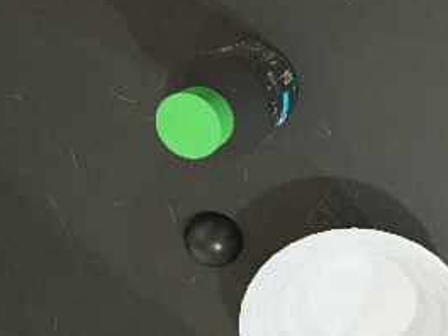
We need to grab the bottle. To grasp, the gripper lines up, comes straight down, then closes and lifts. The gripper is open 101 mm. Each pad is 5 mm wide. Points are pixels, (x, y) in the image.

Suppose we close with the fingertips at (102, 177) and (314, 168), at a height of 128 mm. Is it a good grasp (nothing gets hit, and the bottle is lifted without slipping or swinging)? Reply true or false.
false
